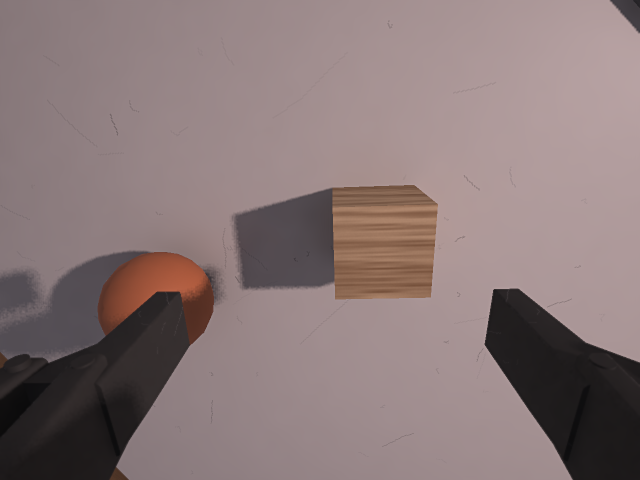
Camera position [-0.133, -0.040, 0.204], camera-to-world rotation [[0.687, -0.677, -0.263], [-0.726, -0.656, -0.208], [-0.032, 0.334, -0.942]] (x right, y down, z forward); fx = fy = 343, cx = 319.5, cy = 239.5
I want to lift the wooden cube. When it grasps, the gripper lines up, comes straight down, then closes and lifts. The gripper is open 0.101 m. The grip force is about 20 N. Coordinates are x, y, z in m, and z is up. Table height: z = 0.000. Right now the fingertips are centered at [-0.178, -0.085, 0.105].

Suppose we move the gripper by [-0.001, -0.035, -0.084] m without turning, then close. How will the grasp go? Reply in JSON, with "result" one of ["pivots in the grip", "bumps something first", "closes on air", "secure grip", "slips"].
{"result": "secure grip"}
